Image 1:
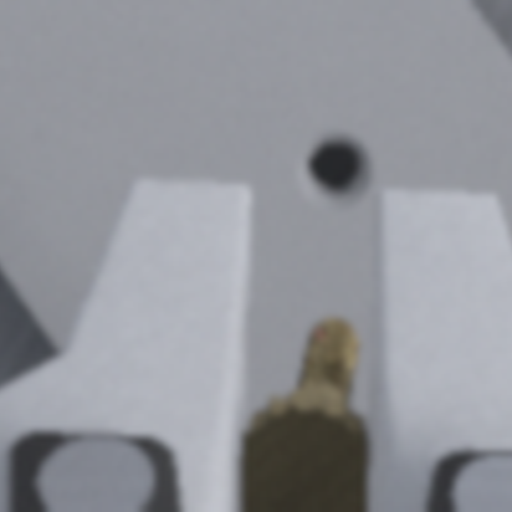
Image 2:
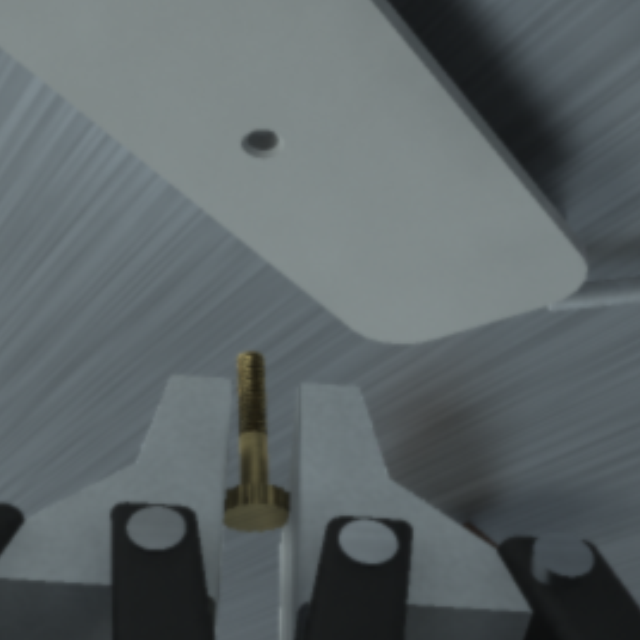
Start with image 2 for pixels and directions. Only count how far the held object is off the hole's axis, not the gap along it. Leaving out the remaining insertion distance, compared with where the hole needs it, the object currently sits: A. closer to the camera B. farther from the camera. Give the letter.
A

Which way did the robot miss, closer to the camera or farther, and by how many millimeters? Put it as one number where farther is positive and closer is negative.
-2.0 mm

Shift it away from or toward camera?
Away

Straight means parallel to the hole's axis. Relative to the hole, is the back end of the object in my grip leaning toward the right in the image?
Yes

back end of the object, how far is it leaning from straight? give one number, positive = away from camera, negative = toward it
-3°

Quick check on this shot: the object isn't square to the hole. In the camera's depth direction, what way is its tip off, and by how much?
Away from the camera, 3°
